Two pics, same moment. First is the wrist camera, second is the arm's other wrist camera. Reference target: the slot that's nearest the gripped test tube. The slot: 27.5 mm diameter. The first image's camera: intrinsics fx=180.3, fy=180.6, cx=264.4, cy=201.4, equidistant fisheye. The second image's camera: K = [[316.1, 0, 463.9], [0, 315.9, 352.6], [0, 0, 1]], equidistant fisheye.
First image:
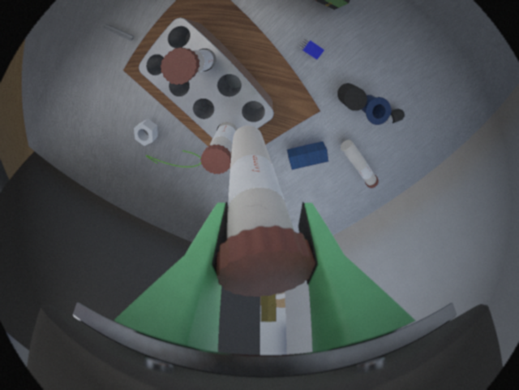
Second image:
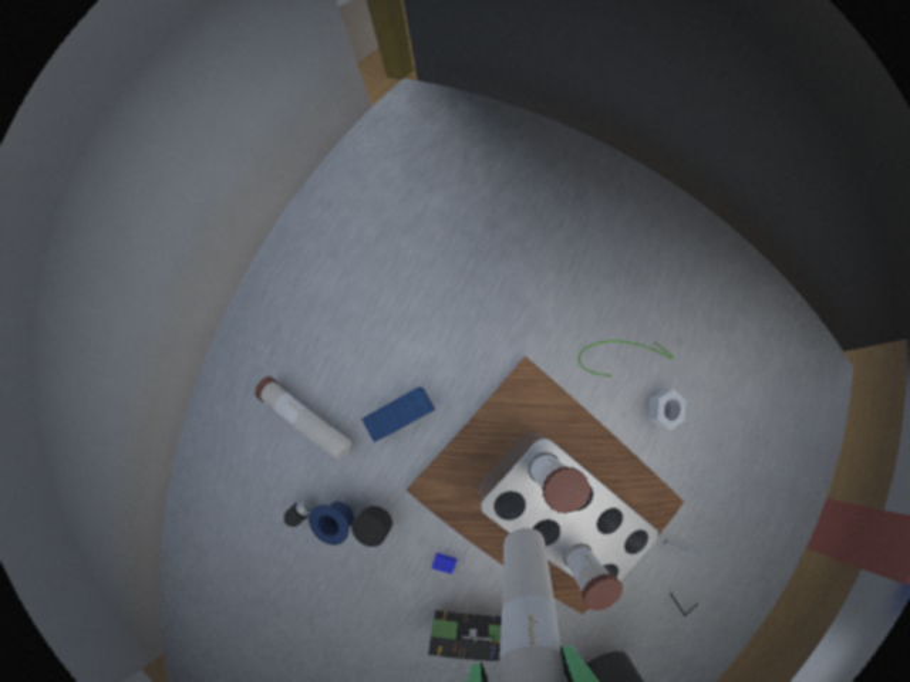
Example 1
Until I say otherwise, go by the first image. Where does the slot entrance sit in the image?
(253, 111)

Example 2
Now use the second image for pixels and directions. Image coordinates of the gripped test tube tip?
(524, 542)

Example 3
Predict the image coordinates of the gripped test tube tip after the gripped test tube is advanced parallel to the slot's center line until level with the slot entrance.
(511, 505)

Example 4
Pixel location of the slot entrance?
(509, 505)

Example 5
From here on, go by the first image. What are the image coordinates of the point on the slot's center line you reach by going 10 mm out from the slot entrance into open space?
(252, 114)

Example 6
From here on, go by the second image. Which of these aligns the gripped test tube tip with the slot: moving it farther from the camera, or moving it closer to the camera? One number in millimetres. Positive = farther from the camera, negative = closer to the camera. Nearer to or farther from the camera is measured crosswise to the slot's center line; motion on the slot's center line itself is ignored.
0.1

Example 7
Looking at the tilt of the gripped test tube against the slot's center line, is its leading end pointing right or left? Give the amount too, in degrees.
8.3 degrees right

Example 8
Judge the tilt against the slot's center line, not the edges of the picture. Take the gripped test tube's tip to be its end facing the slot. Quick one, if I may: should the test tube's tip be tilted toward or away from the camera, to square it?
Away

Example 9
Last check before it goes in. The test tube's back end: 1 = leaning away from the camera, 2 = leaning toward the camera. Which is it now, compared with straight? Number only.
1

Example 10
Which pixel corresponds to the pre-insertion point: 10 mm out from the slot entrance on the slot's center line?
(511, 510)

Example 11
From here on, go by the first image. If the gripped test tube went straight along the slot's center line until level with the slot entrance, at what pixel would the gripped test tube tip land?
(252, 111)

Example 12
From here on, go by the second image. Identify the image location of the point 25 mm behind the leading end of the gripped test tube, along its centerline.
(525, 567)

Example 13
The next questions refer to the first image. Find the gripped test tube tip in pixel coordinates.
(247, 139)
